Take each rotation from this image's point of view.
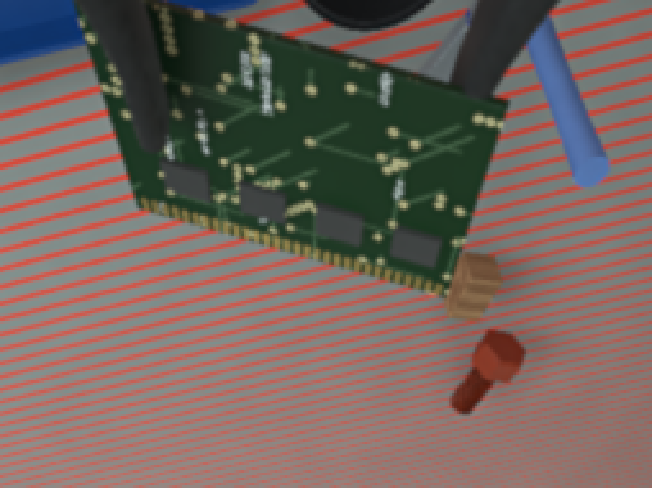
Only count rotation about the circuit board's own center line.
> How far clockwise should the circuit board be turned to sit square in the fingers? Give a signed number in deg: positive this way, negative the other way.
-15
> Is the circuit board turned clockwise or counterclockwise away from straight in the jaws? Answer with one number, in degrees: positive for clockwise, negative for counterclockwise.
15
